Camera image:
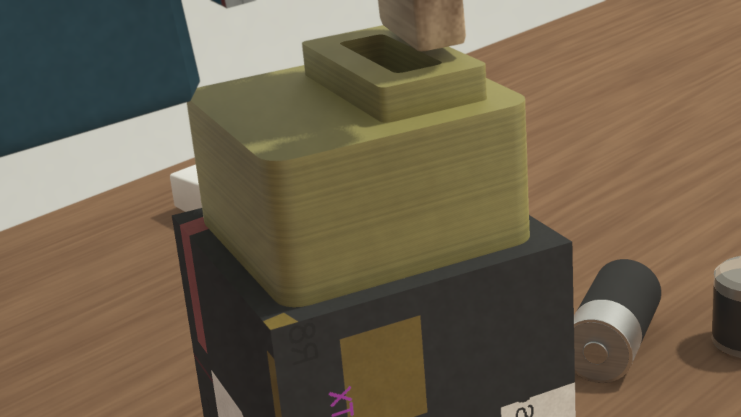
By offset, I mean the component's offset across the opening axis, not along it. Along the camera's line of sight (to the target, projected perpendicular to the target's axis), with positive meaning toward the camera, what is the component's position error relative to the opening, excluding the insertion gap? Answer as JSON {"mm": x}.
{"mm": -3.8}
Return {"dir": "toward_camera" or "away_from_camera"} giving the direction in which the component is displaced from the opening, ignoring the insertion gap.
{"dir": "away_from_camera"}
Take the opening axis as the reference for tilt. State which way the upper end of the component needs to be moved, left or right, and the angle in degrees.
Right, 2 degrees
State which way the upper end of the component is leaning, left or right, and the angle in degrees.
Left, 2 degrees
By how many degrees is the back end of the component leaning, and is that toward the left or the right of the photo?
2°, toward the left.
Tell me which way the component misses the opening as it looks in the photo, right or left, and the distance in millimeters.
Right, 7.5 millimeters
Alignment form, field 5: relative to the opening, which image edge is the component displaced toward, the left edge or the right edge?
Right edge
